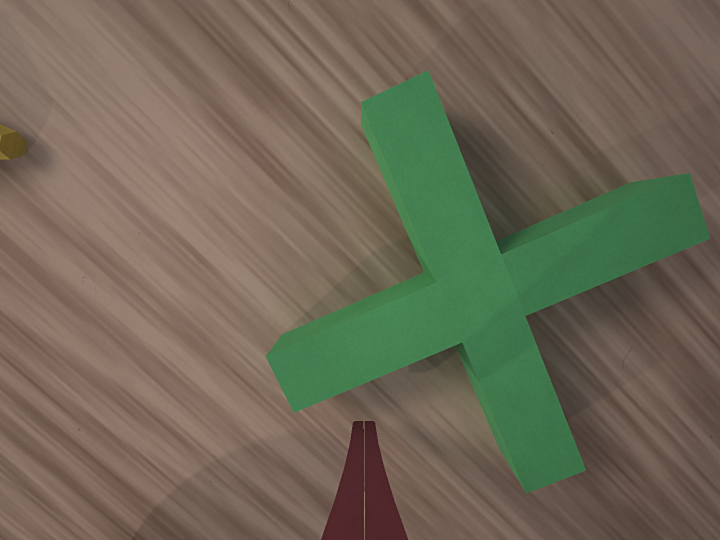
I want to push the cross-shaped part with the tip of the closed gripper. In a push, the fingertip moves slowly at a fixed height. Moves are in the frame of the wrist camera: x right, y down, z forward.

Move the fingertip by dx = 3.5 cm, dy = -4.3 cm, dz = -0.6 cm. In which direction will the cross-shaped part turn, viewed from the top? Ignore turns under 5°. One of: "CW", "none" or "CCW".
none

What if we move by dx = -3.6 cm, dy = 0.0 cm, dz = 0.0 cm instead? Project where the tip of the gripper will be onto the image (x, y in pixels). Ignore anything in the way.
(260, 426)
